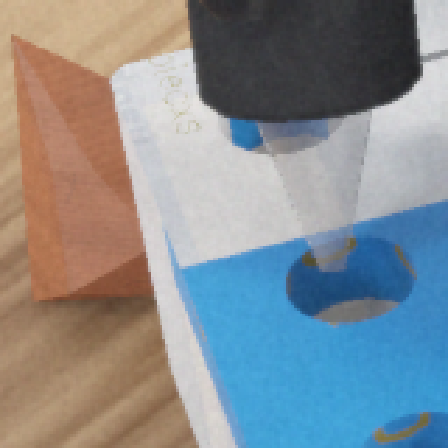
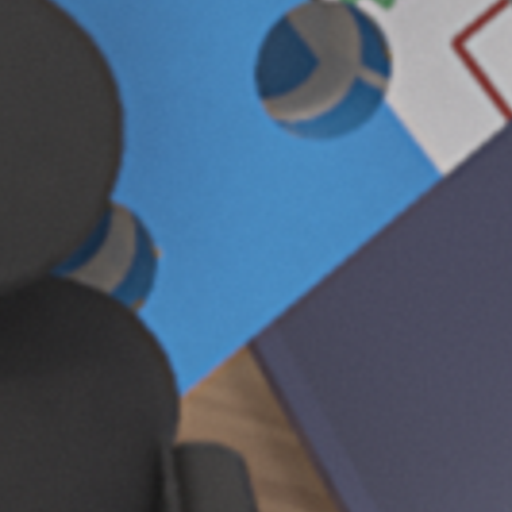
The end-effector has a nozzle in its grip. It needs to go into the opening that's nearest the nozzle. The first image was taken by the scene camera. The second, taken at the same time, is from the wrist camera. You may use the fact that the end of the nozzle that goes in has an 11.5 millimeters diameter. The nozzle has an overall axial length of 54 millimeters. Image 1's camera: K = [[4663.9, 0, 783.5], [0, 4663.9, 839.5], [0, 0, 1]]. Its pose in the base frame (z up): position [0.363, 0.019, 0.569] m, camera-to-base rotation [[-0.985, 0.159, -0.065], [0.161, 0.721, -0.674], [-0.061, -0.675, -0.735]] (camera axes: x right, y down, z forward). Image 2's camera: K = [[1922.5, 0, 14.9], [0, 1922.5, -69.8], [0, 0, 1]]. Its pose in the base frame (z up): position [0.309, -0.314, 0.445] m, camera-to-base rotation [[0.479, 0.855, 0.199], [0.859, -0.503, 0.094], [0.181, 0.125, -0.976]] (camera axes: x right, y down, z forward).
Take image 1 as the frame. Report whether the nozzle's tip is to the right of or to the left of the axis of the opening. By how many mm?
1 mm left
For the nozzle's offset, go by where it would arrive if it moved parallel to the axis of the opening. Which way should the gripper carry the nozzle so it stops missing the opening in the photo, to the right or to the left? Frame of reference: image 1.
It should carry it to the right.
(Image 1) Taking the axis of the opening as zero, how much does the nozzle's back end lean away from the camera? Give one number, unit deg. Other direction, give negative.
23.4
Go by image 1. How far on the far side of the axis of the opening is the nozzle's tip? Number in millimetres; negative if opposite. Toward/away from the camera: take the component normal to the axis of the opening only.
1
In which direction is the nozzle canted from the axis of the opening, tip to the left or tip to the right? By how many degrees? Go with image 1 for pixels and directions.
2.8° left
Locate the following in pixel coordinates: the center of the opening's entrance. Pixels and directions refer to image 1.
(350, 279)
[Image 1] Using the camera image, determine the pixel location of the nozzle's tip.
(332, 268)
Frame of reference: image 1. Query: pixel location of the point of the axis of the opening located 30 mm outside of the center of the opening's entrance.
(305, 11)
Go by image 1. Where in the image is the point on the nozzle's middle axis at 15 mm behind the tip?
(313, 106)
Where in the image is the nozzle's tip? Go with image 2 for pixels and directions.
(83, 291)
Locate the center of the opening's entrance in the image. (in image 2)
(86, 267)
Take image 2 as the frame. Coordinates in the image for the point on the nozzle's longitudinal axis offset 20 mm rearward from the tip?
(38, 418)
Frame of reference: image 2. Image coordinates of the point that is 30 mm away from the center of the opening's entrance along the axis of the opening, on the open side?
(184, 400)
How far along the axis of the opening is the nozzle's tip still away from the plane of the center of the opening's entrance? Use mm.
1 mm
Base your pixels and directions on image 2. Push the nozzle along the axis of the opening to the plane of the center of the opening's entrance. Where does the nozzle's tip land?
(82, 289)
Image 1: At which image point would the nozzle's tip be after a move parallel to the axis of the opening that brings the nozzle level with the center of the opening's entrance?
(333, 273)
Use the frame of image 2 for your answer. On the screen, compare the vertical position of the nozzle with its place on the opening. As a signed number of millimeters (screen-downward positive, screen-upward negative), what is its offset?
+2 mm
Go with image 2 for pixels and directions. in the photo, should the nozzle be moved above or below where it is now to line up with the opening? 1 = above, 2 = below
1
